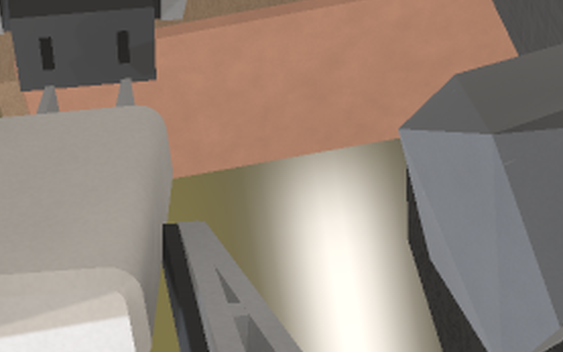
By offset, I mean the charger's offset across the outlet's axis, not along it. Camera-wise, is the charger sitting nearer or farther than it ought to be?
farther
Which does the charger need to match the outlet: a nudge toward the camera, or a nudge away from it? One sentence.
It needs a nudge toward the camera.
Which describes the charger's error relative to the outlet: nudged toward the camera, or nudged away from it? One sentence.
It's nudged away from the camera.
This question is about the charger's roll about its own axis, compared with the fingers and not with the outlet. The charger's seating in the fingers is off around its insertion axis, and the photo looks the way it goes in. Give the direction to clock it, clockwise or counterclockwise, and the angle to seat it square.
clockwise, 10°
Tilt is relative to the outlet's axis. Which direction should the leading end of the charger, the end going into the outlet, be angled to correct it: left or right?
left
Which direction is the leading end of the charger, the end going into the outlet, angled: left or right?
right
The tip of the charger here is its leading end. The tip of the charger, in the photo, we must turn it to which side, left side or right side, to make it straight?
left
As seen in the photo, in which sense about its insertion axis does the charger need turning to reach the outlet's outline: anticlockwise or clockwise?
clockwise
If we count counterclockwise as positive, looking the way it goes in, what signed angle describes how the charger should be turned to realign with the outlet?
-6°
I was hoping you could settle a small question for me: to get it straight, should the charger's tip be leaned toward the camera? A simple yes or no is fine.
Yes
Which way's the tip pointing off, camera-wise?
Away from the camera.
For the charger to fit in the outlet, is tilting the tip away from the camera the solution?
No
